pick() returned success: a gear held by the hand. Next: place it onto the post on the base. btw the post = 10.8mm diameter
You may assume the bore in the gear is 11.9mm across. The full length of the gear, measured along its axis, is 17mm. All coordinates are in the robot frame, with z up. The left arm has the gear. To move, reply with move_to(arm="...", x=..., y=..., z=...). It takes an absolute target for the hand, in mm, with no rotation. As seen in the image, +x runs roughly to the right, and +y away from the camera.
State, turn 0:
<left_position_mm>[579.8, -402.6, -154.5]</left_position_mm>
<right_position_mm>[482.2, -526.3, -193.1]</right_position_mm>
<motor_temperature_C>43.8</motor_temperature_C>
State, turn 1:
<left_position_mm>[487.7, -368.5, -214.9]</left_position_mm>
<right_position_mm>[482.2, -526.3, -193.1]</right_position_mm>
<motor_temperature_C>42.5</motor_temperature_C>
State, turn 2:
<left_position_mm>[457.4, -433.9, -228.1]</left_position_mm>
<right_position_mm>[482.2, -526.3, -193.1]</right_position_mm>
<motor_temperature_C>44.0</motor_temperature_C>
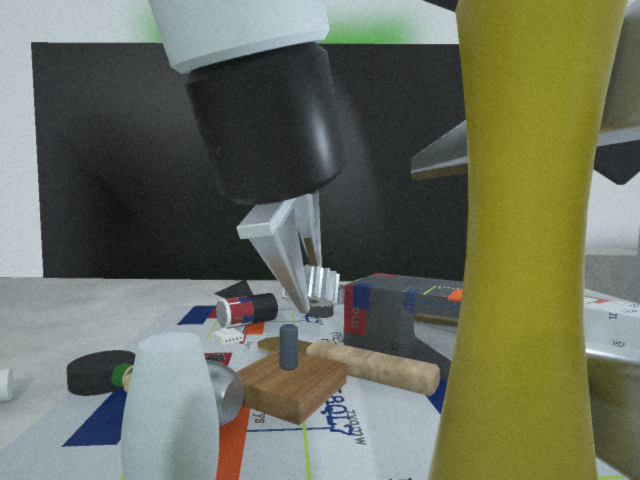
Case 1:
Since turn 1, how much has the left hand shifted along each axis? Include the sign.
[-30.3, -65.4, -13.2]
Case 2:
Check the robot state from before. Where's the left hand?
[457.4, -433.9, -228.1]
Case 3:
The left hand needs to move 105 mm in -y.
move_to(arm="left", x=457.4, y=-538.9, z=-228.1)
